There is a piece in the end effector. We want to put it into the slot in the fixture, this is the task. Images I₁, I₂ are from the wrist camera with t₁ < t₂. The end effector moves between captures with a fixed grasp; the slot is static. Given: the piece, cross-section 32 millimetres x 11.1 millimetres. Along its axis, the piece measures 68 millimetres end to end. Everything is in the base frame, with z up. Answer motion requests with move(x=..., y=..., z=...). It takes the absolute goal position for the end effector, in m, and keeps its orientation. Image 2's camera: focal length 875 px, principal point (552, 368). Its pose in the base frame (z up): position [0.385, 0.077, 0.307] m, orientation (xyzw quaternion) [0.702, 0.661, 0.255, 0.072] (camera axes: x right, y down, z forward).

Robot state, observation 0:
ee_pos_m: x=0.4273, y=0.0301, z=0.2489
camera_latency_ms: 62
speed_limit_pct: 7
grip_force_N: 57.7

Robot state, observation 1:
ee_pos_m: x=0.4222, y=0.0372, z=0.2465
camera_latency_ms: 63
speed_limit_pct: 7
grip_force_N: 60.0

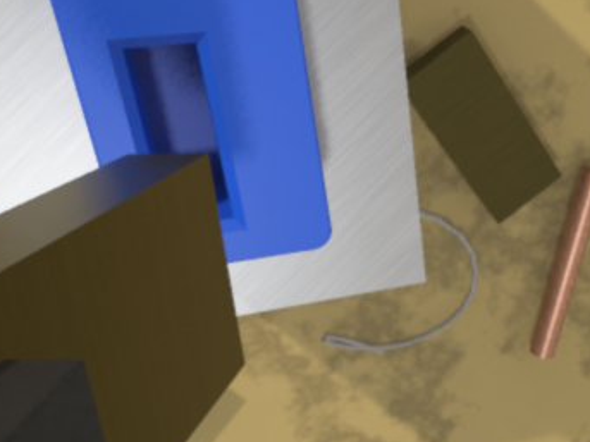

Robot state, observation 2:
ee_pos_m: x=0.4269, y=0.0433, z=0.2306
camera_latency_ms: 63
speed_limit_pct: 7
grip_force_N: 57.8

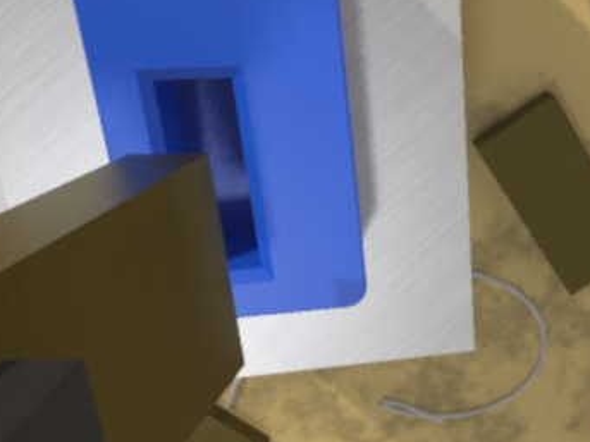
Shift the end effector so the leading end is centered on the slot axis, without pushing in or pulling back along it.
move(x=0.4215, y=0.0451, z=0.2306)
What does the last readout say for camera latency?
63 ms
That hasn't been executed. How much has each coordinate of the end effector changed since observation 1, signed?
x=0.0047, y=0.0061, z=-0.0159
